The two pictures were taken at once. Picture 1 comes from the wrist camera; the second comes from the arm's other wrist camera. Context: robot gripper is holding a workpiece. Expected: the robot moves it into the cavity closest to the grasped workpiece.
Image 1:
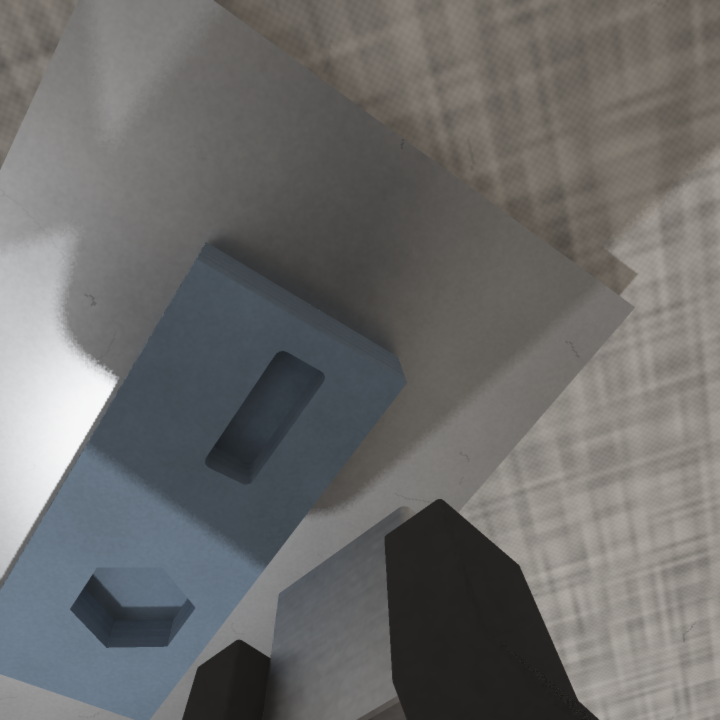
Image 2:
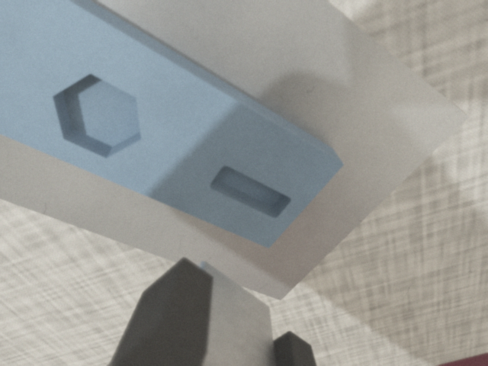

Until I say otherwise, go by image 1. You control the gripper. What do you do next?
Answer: Swing the workpiece's back end 5° right and 5° towards the camera, pivoting on its leading end. Twist it 12° counterclockwise, as seen from its back end. Shift the workpiece 14.0 mm left and 9.3 mm towards the camera. Then guide it straight in.

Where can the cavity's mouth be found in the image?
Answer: (263, 420)

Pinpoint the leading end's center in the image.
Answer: (358, 565)

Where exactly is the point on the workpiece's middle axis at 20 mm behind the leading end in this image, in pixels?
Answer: (359, 700)

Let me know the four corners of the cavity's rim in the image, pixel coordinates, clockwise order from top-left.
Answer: (279, 347), (328, 375), (248, 487), (201, 464)

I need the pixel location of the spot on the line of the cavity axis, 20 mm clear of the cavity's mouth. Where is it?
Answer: (256, 491)

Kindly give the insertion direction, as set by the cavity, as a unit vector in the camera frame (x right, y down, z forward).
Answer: [-0.09, -0.41, 0.91]

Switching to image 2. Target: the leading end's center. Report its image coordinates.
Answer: (227, 292)

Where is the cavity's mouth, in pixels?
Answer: (251, 193)

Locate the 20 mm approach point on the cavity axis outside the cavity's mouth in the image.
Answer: (260, 237)

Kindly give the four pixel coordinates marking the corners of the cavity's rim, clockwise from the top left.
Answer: (224, 164), (292, 199), (275, 219), (207, 187)

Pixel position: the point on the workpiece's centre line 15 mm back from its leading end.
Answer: (226, 342)

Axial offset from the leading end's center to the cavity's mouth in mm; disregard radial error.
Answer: 25.5 mm

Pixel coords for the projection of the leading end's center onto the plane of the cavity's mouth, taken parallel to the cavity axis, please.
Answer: (223, 229)

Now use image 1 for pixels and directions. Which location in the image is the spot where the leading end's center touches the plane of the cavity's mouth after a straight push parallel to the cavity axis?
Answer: (346, 464)

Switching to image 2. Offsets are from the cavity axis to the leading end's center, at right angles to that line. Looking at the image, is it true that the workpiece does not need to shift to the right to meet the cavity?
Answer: No

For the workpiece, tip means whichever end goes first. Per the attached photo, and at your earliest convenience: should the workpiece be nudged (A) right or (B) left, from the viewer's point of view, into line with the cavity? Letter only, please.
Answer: A
